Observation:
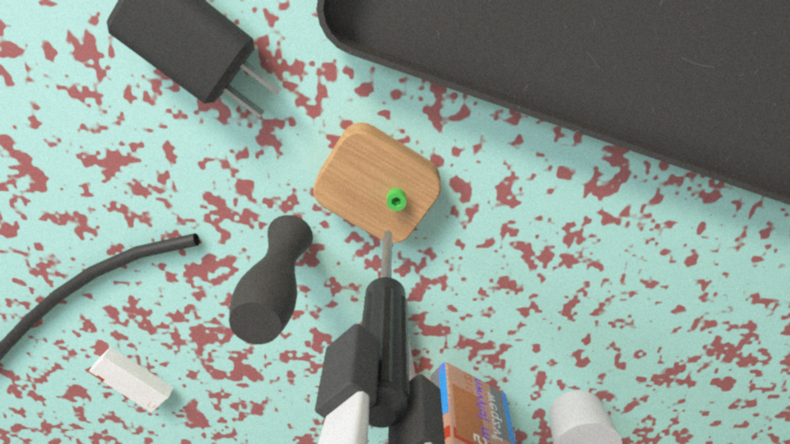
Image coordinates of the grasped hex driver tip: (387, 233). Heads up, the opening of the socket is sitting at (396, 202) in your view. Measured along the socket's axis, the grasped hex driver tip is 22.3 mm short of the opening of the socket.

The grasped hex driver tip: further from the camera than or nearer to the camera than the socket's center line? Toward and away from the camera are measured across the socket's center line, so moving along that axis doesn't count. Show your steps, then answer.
Leading end at (387, 233), socket at (396, 202)
Gap along the axis ≈ 22.3 mm
Pushed straight in, it lands at (389, 209)
Its miss has a component of 7.7 px further from the camera
Scale that way ≈ 2.07 px/mm
Offset = 7.7 / 2.07 = 3.7 mm
Answer: further
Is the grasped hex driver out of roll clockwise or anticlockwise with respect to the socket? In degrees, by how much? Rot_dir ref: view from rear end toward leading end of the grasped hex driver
Unclear from this view: probably between 32° clockwise and 2° clockwise. I'd look again from closer, or from another side.
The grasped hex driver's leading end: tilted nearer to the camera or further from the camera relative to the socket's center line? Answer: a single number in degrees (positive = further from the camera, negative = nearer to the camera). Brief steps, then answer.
Leading end at (387, 233)
50 mm back along its center line: (385, 302)
If it were straight, that would be at (381, 306)
The difference has a component of 4.2 px nearer to the camera
At about 2.53 px/mm, that's 4.2 / 2.53 = 1.7 mm
Its rear end leans asin(1.7 / 50) = 2° that way, so its leading end points further from the camera
Answer: 2
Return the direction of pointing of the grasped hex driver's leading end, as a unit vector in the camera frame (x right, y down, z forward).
[-0.01, -0.43, 0.90]
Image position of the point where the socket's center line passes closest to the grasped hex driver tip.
(394, 226)
